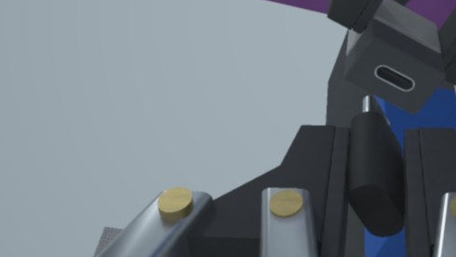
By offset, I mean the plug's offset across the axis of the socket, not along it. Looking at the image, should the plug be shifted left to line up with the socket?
No

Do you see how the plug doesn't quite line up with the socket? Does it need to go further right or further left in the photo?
It needs to go further right.

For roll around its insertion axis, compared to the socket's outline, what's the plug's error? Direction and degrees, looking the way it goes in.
Clockwise 34°

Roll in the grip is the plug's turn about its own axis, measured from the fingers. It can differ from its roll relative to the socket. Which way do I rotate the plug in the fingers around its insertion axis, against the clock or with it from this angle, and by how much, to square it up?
With the clock, 26°
